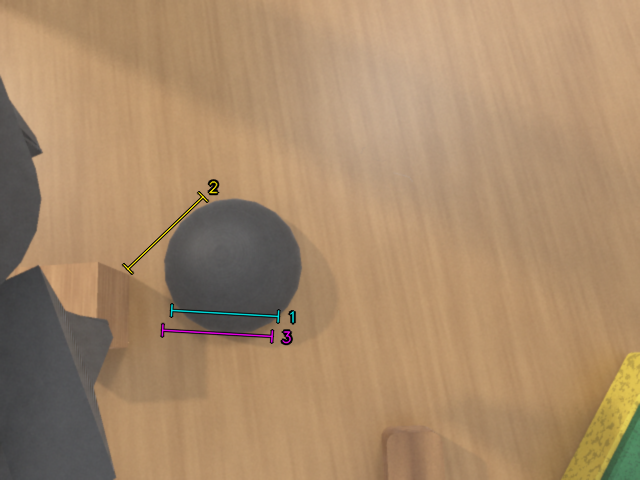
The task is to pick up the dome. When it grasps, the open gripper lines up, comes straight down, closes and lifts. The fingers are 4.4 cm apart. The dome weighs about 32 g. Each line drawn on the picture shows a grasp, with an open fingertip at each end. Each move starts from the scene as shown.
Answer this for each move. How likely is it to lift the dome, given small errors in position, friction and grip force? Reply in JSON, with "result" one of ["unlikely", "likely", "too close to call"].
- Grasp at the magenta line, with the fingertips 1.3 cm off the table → {"result": "unlikely"}
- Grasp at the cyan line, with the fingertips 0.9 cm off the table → {"result": "unlikely"}
